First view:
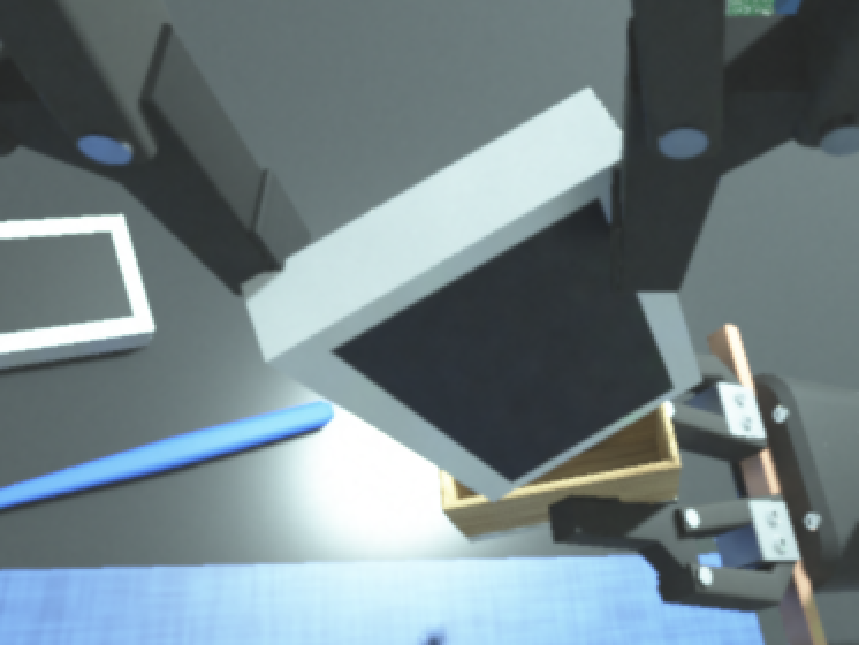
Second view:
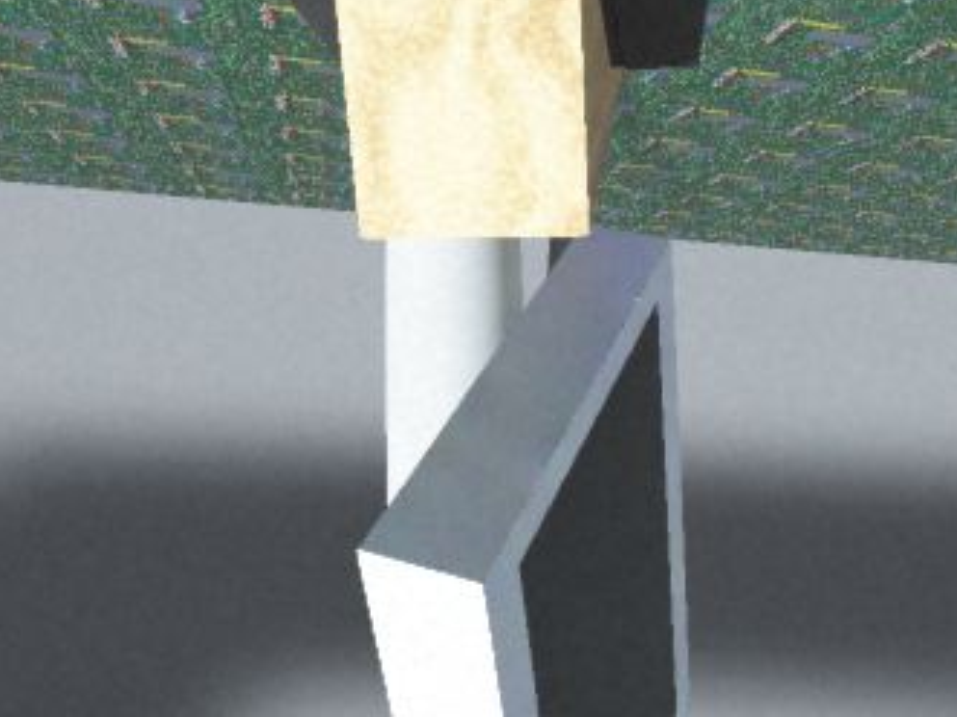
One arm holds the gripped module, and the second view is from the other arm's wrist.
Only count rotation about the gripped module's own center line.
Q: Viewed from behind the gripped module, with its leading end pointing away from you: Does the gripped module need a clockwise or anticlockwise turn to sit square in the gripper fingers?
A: clockwise

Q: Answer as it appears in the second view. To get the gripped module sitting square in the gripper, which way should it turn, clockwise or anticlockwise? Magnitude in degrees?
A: anticlockwise, 27°

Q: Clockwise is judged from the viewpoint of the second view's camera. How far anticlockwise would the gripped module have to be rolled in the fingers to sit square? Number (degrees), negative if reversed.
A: 27
